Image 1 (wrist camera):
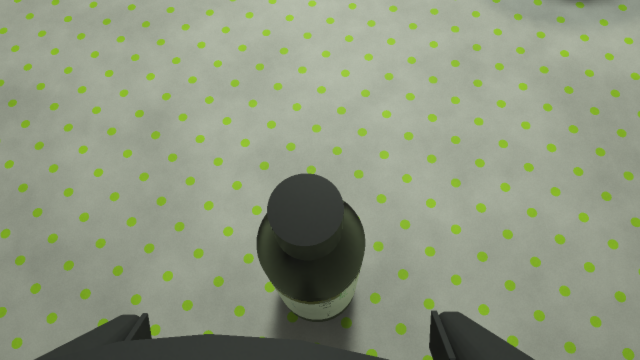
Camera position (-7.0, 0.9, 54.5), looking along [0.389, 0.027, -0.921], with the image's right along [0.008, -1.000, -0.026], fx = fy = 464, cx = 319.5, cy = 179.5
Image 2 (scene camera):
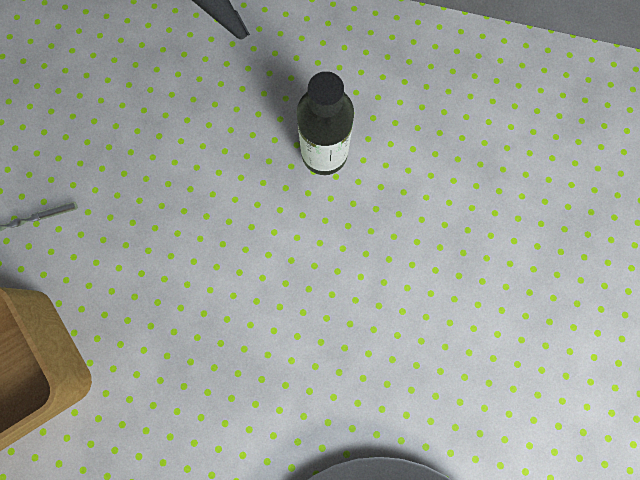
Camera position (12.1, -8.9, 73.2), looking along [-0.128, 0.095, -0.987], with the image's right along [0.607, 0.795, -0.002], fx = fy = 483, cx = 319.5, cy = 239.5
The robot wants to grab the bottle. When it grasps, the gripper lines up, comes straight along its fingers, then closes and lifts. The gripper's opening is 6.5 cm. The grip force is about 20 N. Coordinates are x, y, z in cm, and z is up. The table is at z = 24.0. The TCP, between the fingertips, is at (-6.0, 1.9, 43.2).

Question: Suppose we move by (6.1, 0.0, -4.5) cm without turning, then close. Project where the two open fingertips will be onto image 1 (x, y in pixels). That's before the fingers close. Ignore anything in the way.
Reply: (218, 171) and (392, 168)

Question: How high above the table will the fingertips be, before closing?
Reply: 14.7 cm

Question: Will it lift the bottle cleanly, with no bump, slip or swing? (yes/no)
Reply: no

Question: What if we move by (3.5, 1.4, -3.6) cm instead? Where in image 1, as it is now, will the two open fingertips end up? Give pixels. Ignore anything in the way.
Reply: (164, 230) and (358, 228)

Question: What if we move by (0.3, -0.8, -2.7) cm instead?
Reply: (214, 330) and (439, 328)

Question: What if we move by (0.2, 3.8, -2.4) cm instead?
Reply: (51, 330) and (278, 328)
